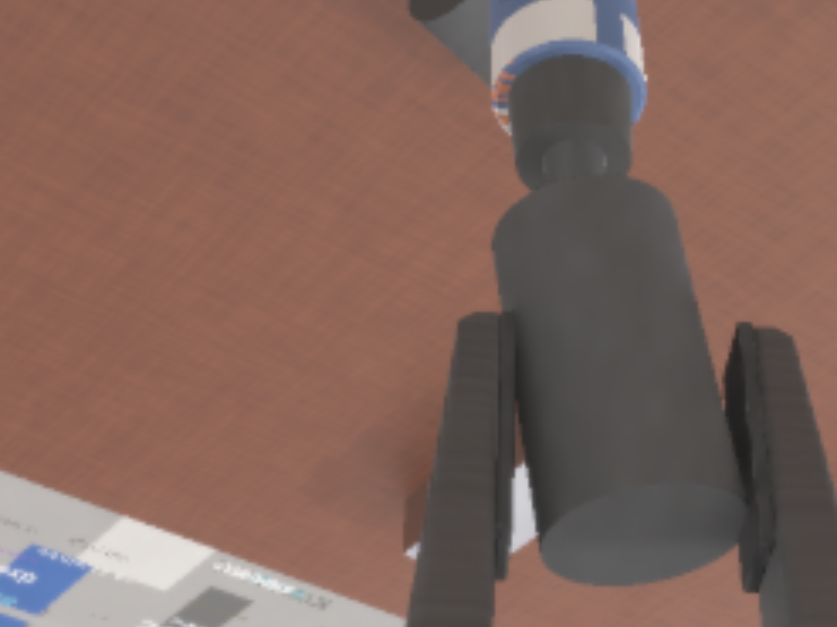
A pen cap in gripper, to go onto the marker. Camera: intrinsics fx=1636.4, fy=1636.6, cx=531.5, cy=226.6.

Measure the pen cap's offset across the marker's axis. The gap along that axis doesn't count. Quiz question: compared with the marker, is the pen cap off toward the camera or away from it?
Toward it
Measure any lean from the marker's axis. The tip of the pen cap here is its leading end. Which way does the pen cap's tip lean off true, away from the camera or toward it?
Toward
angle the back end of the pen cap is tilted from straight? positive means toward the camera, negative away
-4.7°
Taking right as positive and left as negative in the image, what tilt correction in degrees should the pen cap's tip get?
5.7°
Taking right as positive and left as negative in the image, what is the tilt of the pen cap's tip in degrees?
-5.7°
